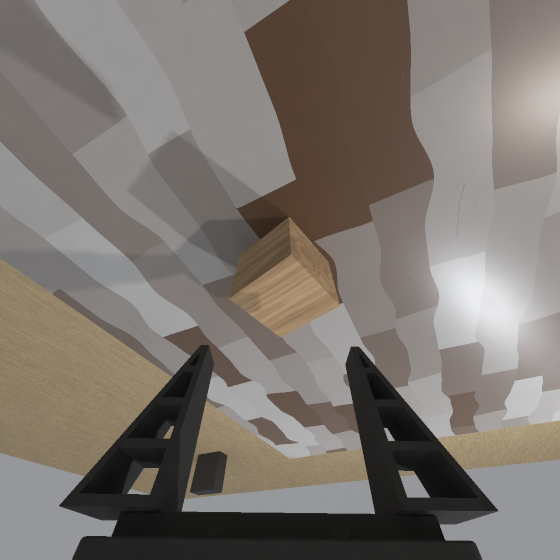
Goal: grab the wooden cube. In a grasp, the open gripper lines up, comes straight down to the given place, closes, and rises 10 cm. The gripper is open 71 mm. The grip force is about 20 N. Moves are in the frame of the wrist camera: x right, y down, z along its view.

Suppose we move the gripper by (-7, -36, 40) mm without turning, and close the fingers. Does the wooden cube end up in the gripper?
No

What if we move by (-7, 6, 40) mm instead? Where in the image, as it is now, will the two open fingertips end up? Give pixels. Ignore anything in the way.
(218, 345) and (321, 346)

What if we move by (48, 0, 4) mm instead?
(303, 352) and (435, 353)
